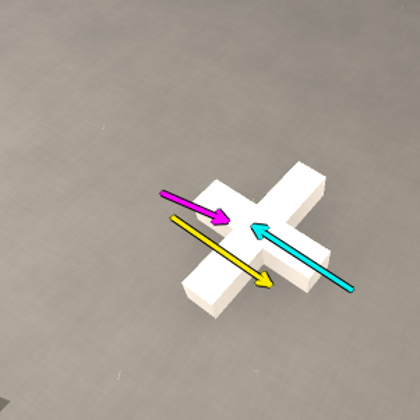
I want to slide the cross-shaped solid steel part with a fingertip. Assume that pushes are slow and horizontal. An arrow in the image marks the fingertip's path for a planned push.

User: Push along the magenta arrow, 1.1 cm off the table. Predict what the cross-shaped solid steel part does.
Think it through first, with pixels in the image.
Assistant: The push goes from (162, 193) to (226, 221).
In the image, it goes mostly right.
The center of mass is at (260, 234).
The push's line passes through the center of mass.
Pushing right, through the center of mass, slides it with almost no turn.
Answer: It slides along with almost no turn.
